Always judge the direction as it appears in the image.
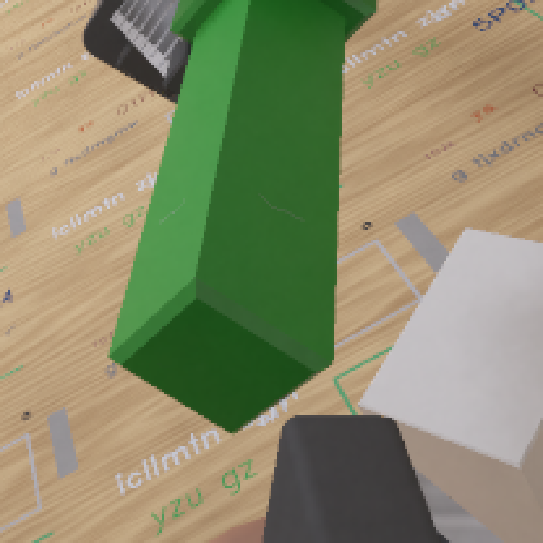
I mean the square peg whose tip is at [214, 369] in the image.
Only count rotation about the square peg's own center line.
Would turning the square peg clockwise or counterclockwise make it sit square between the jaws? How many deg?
counterclockwise, 3.3 deg

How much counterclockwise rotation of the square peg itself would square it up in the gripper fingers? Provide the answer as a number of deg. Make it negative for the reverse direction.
3.3
